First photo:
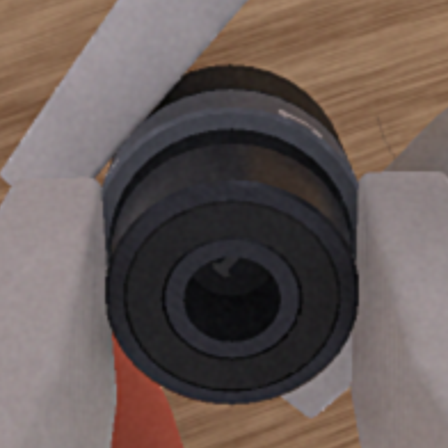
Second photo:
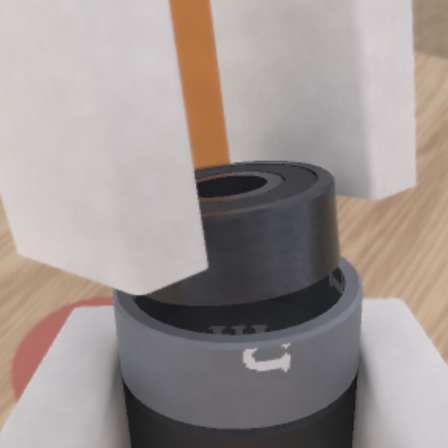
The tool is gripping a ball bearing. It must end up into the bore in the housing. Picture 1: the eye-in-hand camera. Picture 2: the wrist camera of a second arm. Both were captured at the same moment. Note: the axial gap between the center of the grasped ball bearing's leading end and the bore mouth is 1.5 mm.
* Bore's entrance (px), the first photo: (231, 249)
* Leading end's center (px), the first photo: (231, 255)
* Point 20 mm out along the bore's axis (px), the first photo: (233, 341)
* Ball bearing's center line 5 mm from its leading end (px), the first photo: (231, 284)
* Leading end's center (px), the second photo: (236, 264)
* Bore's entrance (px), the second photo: (237, 279)
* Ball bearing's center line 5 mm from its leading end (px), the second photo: (230, 212)
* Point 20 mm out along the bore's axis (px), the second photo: (232, 66)
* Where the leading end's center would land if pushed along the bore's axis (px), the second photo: (237, 278)
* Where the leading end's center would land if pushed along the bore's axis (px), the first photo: (231, 249)

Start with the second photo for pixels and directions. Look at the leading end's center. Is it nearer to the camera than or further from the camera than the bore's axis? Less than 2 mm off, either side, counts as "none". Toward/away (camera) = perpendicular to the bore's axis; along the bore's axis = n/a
none

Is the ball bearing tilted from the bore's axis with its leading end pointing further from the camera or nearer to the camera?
Nearer

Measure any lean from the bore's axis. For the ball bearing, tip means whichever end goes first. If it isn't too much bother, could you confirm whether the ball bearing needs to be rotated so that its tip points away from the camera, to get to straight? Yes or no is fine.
Yes

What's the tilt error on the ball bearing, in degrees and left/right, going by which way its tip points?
6° right

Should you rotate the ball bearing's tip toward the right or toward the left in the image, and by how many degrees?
Toward the left, 6°

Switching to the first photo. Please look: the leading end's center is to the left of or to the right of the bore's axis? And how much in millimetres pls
0.0 mm
